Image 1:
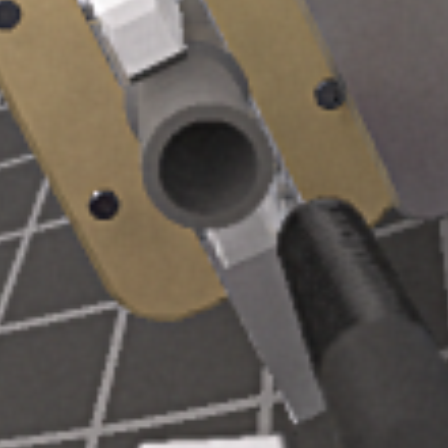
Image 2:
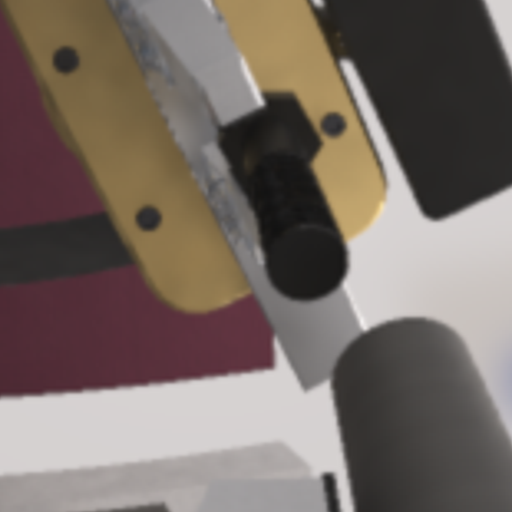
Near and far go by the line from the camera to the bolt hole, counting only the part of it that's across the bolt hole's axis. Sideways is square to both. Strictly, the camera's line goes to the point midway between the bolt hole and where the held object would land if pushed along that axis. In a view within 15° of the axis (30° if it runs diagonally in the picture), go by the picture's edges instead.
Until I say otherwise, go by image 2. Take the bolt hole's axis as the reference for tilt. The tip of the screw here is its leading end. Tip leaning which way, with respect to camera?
Toward the camera.
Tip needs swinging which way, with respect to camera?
Away from the camera.
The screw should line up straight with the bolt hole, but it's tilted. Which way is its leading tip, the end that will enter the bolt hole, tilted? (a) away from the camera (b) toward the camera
b
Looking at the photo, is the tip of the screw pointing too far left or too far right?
It's pointing too far right.
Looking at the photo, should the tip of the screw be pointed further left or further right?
It should be pointed further left.
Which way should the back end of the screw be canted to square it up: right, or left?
It should be canted right.
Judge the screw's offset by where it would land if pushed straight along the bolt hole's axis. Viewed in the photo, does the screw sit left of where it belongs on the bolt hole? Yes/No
Yes
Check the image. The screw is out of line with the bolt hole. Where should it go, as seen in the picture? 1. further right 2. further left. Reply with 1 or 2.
1
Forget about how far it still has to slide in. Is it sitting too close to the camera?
Yes
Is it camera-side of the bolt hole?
Yes.
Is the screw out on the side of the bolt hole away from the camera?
No
